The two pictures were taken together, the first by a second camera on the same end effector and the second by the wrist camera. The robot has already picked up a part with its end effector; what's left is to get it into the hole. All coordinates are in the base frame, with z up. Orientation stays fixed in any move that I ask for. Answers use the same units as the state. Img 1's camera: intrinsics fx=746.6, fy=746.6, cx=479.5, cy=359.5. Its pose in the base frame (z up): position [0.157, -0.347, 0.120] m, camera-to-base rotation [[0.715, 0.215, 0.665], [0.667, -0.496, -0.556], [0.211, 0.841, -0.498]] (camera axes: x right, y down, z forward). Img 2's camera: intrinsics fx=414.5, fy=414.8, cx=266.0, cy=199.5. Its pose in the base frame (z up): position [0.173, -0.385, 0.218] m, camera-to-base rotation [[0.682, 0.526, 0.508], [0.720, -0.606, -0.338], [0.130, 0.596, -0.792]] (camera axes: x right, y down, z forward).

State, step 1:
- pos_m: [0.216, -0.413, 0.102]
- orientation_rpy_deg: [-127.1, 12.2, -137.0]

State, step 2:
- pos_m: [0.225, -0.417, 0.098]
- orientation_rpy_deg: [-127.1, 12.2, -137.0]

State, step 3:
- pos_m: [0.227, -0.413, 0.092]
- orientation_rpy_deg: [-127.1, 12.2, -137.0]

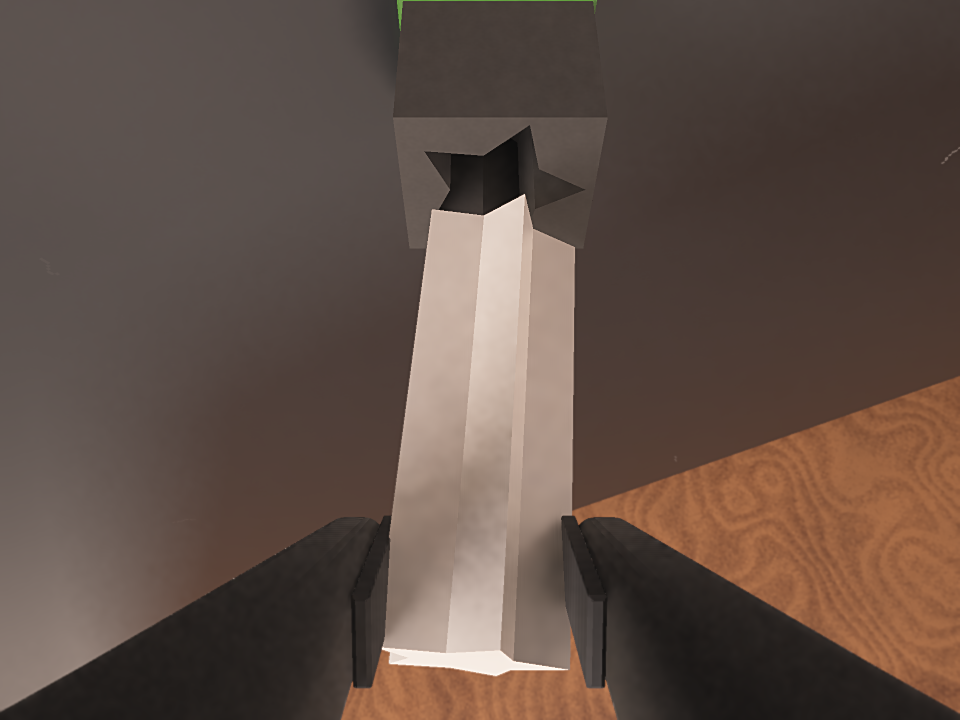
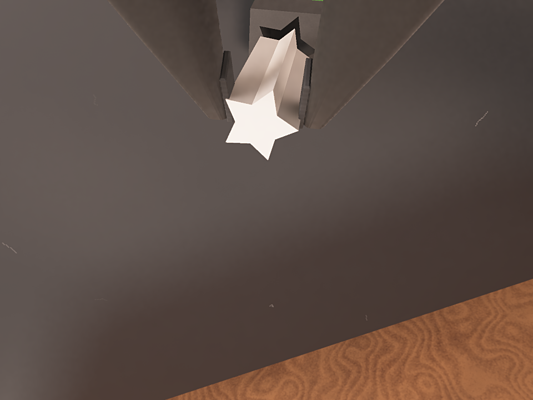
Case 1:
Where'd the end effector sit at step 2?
[0.225, -0.417, 0.098]

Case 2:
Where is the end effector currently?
[0.227, -0.413, 0.092]

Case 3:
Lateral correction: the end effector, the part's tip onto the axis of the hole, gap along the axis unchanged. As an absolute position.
[0.227, -0.413, 0.092]
